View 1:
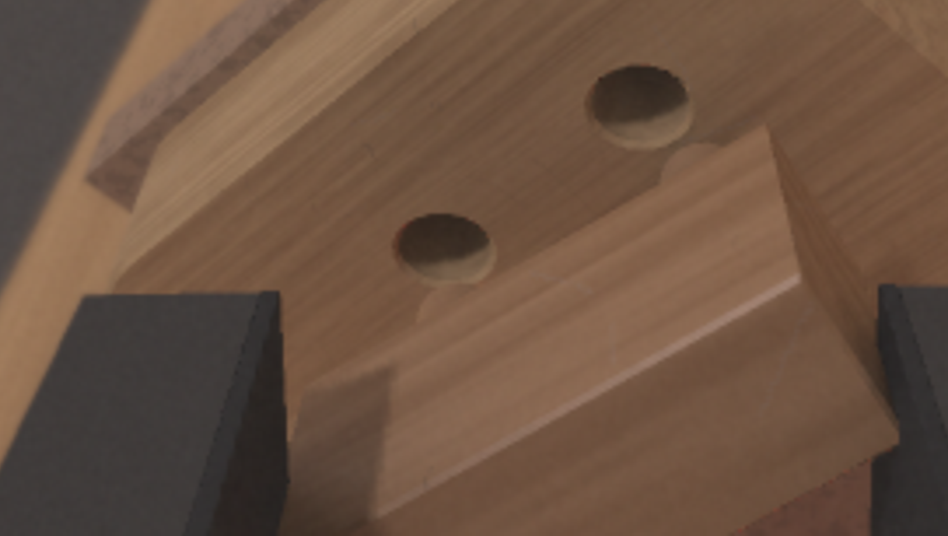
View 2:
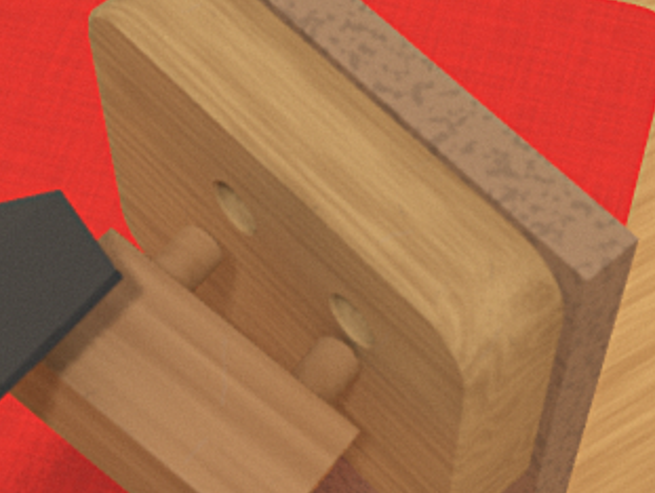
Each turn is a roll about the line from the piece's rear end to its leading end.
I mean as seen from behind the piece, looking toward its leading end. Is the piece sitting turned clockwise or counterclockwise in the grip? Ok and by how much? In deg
counterclockwise, 32 degrees
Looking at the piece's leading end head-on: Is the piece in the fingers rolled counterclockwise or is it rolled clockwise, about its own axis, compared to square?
clockwise
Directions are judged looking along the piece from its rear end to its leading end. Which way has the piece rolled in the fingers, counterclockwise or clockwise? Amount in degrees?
counterclockwise, 32 degrees
